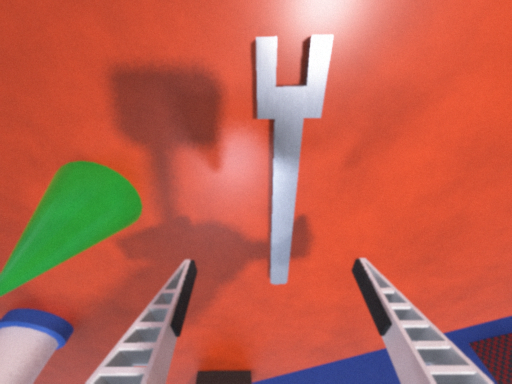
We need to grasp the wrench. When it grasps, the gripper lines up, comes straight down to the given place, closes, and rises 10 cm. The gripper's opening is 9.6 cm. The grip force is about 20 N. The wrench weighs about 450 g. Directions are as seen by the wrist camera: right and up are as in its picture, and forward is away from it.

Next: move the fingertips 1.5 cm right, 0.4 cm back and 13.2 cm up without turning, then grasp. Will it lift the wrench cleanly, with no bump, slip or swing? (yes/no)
no

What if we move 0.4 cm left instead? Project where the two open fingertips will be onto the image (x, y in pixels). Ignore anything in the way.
[189, 265] and [346, 264]

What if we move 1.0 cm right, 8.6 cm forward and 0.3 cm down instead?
[229, 239] and [323, 238]

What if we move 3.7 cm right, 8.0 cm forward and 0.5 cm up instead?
[256, 232] and [353, 231]

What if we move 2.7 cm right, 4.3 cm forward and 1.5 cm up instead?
[244, 228] and [362, 227]

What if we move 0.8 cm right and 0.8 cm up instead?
[208, 252] and [365, 251]

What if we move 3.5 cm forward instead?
[208, 249] and [332, 248]

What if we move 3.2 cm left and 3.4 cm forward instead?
[167, 250] and [291, 249]

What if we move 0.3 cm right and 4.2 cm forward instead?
[214, 247] and [333, 246]
